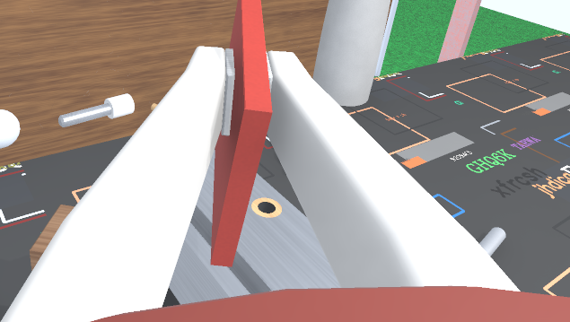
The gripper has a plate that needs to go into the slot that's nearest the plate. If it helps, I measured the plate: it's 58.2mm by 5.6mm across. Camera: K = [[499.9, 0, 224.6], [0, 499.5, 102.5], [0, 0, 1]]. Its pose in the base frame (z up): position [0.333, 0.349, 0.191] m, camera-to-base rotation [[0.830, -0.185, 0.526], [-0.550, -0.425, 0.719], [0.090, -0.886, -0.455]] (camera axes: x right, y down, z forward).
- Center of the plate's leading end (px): (222, 183)
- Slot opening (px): (207, 229)
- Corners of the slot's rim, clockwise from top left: (158, 182), (172, 178), (271, 289), (254, 297)
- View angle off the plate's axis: 44.0°
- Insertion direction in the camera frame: [-0.09, 0.89, 0.45]
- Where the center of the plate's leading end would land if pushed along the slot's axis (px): (217, 230)
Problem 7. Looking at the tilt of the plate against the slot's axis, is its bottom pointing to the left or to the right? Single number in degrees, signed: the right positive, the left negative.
-3.8
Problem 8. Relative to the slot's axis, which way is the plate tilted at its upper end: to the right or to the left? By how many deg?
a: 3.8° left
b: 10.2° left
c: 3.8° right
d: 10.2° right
c
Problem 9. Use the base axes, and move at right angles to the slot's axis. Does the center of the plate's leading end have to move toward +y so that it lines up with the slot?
Yes
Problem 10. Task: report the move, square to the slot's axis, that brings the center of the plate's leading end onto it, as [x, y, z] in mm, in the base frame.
[-2.5, 2.0, 0.0]
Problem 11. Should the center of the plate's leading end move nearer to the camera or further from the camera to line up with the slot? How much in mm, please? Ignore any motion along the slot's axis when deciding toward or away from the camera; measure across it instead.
0 mm
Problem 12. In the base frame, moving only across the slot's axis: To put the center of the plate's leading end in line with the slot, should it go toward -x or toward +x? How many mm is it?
2 mm -x
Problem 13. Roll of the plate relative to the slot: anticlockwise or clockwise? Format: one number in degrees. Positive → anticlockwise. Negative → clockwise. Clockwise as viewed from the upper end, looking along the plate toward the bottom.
-33.0
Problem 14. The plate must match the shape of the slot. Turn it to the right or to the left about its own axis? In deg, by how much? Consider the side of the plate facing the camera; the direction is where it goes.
33.0° right
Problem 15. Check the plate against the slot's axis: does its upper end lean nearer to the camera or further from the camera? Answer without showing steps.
Nearer
